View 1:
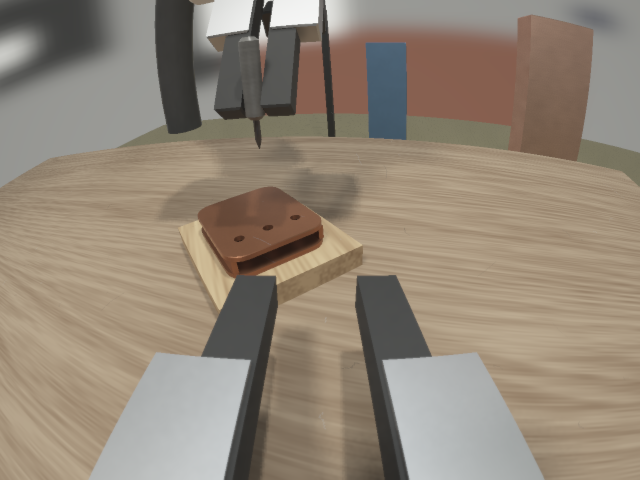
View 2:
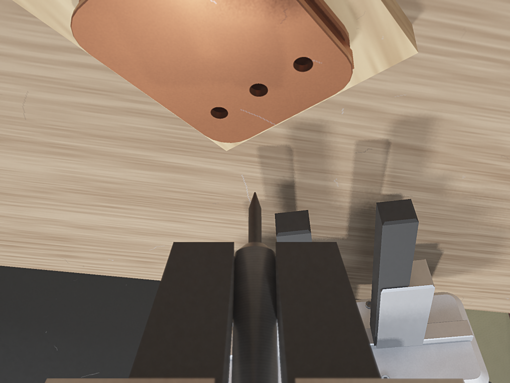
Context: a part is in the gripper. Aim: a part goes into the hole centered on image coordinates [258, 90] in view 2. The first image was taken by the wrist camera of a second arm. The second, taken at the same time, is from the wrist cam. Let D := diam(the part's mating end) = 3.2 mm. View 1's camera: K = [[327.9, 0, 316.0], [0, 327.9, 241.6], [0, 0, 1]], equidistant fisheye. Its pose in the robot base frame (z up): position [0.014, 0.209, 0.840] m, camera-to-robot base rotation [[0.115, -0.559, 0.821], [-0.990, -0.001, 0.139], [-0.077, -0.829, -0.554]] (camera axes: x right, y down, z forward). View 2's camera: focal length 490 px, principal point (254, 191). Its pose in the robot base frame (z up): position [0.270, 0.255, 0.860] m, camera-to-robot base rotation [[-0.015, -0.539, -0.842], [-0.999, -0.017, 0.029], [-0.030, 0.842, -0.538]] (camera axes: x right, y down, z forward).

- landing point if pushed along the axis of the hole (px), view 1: (271, 221)
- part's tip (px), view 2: (255, 192)
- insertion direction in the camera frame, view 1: [0.08, 0.83, 0.55]
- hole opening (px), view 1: (268, 227)
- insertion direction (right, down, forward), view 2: [0.03, -0.84, 0.54]
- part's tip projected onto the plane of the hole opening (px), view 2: (259, 74)

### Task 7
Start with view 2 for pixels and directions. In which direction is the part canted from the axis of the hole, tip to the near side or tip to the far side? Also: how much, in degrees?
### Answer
0°

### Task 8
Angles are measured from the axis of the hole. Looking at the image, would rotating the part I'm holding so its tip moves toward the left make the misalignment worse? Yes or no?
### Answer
Yes

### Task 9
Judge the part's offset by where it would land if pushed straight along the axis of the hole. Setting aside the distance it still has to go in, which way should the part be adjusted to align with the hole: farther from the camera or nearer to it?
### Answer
Farther

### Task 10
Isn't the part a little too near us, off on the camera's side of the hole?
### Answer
Yes
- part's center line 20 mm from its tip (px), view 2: (255, 265)
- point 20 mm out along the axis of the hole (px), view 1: (262, 194)
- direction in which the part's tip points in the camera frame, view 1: [0.05, 0.83, 0.56]
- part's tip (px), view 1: (259, 149)

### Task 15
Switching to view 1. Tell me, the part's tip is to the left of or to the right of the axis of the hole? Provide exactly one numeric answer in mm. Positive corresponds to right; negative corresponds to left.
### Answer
2.3

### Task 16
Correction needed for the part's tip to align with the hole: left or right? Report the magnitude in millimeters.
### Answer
left, 2.3 mm
